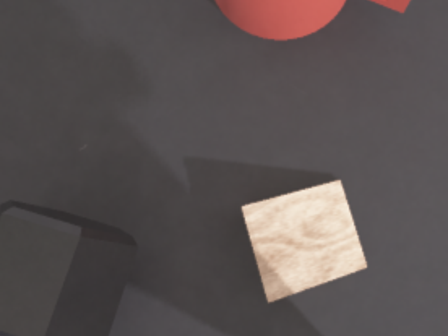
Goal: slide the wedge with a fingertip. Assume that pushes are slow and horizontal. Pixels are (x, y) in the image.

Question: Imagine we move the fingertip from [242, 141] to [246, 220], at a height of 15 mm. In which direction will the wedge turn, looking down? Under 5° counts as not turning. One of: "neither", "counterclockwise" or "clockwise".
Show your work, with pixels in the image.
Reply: In the image, it goes mostly down.
The center of mass is at [293, 241].
The push's line passes left of the center of mass.
Pushing down, left of the center of mass, turns it counterclockwise.
Answer: counterclockwise
